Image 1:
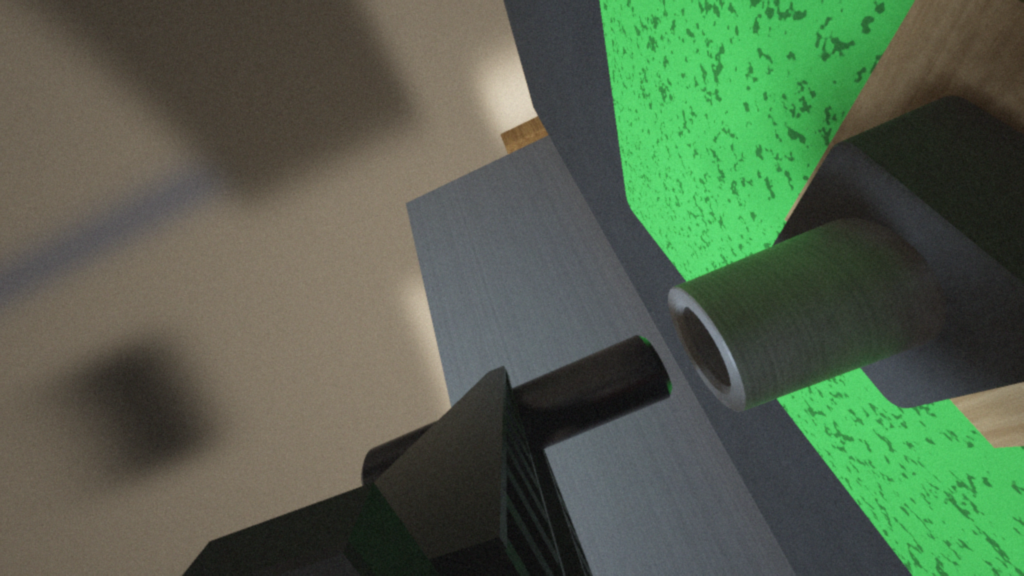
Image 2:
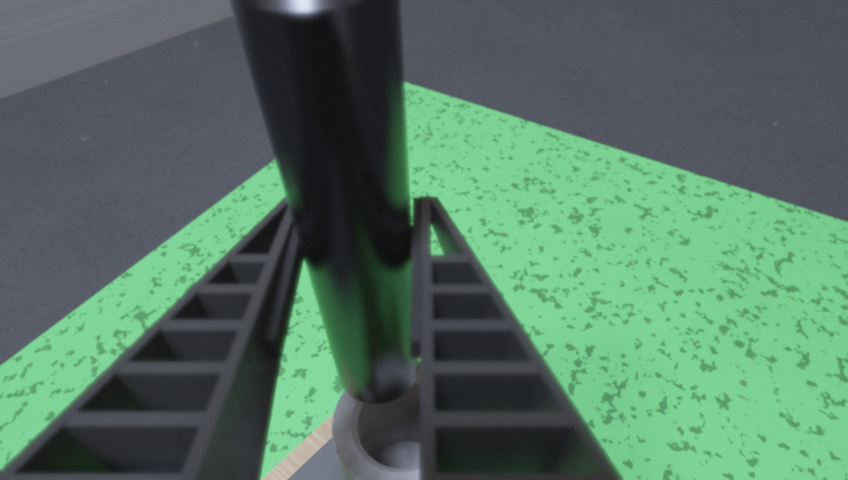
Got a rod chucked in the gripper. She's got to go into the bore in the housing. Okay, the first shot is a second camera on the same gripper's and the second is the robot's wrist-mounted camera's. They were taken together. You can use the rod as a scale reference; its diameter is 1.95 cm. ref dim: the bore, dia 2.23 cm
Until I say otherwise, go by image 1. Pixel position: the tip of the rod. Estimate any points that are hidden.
(657, 363)
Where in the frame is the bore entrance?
(700, 347)
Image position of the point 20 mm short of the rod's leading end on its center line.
(593, 390)
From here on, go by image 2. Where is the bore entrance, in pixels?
(402, 419)
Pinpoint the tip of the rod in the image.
(379, 369)
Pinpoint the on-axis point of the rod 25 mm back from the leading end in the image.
(369, 309)
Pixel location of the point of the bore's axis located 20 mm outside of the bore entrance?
(398, 379)
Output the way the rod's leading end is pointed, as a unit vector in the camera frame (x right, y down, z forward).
[0.02, 0.67, 0.74]
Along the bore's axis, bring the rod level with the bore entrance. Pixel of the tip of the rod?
(381, 389)
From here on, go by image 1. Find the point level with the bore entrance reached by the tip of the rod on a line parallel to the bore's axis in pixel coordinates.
(691, 349)
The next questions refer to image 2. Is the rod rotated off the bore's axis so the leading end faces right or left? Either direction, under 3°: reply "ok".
ok
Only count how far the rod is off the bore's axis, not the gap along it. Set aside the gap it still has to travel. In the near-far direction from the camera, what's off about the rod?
It's too far from the camera.
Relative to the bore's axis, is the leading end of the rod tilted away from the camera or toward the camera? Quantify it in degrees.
1° away
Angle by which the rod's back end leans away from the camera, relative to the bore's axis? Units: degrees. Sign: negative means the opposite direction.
-1
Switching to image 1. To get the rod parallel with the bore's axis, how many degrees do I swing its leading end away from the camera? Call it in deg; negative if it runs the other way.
-1
